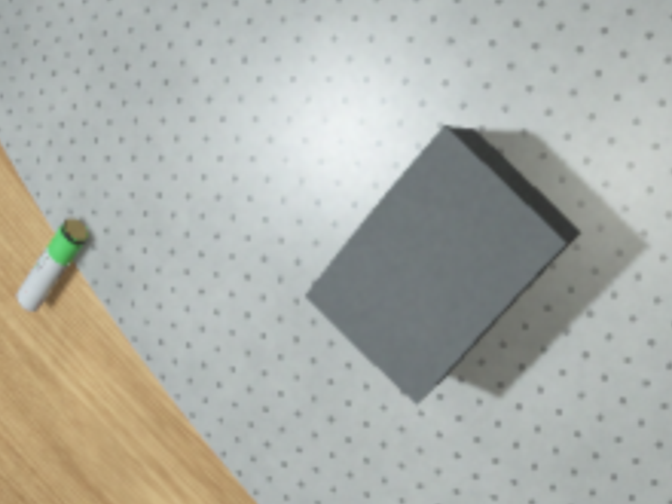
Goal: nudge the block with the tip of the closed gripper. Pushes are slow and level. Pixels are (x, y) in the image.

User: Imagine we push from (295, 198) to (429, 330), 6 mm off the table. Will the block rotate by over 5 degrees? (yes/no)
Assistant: yes
